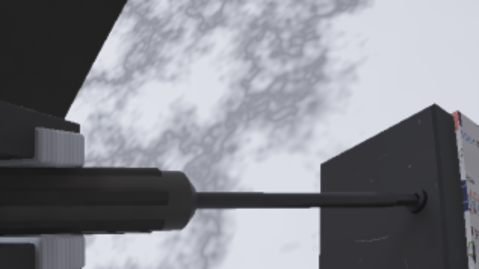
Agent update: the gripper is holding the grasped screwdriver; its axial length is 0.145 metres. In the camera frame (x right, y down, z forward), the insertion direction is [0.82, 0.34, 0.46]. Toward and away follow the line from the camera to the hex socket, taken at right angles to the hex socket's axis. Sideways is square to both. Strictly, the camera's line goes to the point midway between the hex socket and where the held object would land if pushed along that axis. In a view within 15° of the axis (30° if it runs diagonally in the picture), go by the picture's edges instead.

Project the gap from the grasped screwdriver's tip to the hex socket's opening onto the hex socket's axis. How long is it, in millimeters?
0.8 mm
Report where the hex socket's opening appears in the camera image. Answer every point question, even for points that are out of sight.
(413, 199)
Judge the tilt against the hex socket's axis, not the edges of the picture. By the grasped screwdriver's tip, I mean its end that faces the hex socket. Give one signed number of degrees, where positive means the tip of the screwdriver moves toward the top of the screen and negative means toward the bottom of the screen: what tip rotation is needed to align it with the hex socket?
-20
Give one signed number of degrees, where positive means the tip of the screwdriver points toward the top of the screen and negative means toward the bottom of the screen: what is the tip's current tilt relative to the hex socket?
20
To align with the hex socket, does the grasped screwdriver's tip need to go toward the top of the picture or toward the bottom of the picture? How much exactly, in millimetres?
0.2 mm up
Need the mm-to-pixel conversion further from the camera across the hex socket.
2.1
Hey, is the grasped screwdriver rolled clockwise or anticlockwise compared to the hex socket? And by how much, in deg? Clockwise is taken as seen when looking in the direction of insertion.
Unclear from this view: somewhere between 38 degrees clockwise and 2 degrees clockwise. A closer look or another angle would help.
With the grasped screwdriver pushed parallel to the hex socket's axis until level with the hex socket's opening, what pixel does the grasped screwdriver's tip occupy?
(415, 200)
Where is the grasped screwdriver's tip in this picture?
(413, 200)
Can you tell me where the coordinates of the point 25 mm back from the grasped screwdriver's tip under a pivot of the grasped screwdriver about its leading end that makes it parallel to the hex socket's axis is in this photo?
(363, 172)
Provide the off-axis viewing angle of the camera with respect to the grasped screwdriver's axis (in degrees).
45
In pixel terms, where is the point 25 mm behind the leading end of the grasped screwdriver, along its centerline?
(356, 200)
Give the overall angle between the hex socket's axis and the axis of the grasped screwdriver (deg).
20
